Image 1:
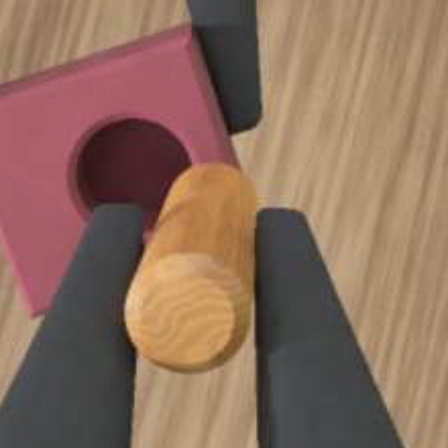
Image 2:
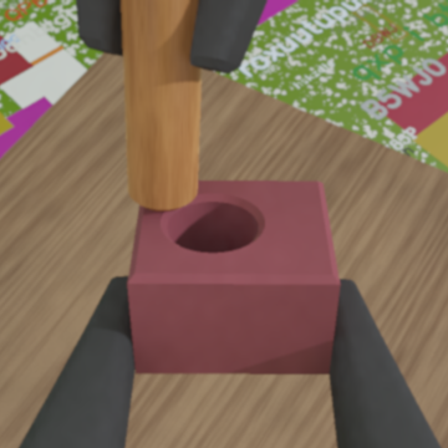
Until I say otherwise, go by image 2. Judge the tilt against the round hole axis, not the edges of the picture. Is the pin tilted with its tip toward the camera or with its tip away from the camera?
It's tilted 2° with its tip away from the camera.
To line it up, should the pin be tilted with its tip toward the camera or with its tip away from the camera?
Tilt it 2° with its tip toward the camera.
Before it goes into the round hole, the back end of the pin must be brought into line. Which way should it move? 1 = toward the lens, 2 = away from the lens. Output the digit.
2
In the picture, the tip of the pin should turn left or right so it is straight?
right
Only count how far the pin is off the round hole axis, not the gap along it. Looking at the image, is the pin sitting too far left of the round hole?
Yes
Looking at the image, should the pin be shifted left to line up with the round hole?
No
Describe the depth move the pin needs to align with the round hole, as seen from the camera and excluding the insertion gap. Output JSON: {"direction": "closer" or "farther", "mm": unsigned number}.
{"direction": "closer", "mm": 7.3}
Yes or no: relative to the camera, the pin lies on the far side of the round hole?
Yes
